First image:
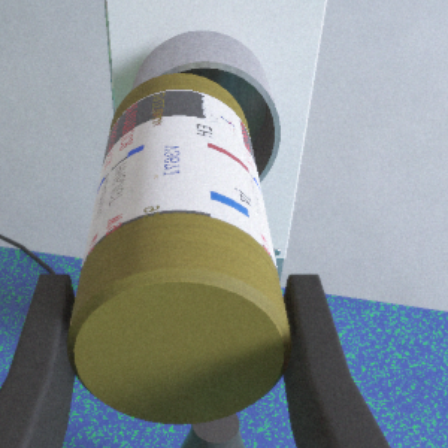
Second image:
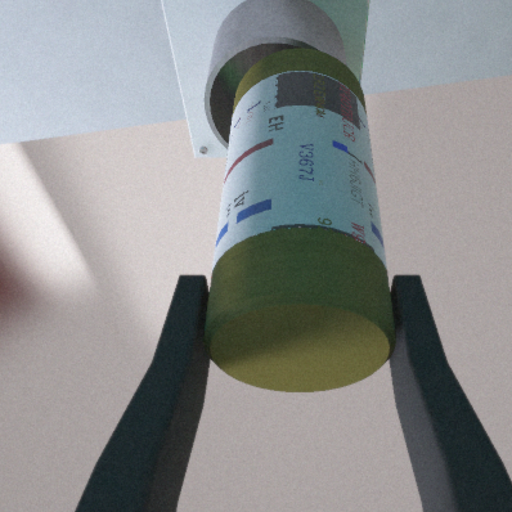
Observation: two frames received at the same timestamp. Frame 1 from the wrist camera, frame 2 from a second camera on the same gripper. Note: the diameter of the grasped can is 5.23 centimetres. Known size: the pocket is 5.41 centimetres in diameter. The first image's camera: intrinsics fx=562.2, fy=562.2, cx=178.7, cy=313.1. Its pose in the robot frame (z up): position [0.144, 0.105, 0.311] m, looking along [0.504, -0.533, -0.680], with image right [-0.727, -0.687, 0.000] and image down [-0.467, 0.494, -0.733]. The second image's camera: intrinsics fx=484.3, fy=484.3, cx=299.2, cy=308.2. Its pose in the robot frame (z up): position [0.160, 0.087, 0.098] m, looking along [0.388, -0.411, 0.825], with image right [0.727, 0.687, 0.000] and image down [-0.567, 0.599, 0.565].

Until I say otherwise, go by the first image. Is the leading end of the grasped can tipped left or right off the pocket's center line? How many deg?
0.0 deg
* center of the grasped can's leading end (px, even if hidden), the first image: (179, 142)
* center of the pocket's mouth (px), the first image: (202, 141)
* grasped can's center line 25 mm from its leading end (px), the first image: (179, 175)
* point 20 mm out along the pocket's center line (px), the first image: (204, 167)
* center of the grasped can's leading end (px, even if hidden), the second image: (299, 111)
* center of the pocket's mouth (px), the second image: (277, 111)
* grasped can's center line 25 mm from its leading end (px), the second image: (299, 150)
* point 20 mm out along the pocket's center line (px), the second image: (276, 142)
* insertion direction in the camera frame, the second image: [0.00, -0.82, 0.57]
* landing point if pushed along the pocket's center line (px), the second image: (299, 110)
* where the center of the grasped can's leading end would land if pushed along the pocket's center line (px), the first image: (179, 141)
